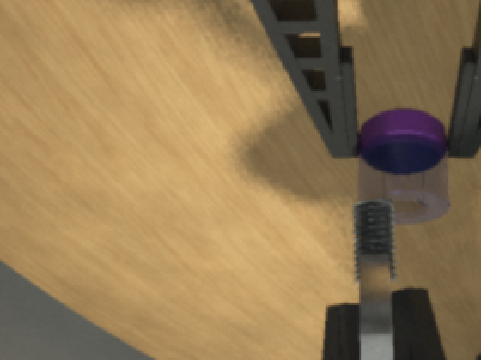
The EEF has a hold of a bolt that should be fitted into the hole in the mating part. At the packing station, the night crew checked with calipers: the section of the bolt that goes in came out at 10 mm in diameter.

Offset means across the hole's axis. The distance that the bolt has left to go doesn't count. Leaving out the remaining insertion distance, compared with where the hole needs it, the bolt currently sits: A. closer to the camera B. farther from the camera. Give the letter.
A
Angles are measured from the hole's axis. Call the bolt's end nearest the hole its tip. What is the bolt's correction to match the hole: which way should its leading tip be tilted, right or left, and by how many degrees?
Right, 2 degrees
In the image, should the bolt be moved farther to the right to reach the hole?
Yes
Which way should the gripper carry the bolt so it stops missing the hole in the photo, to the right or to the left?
It should carry it to the right.
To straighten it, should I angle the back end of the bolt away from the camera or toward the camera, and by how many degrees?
Toward the camera, 5 degrees
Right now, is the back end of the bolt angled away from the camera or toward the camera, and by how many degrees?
Away from the camera, 5 degrees
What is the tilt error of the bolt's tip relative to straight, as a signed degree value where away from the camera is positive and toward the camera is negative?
-5°
